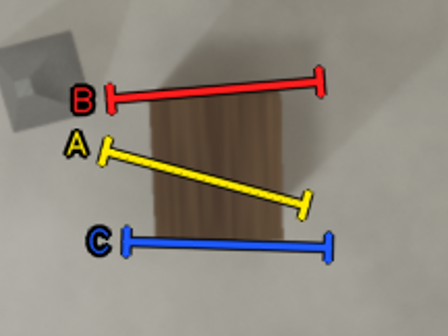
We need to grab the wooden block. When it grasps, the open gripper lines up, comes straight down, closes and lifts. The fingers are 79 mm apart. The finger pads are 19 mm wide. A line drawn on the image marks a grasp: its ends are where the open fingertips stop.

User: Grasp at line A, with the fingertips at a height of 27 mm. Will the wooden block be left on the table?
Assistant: No
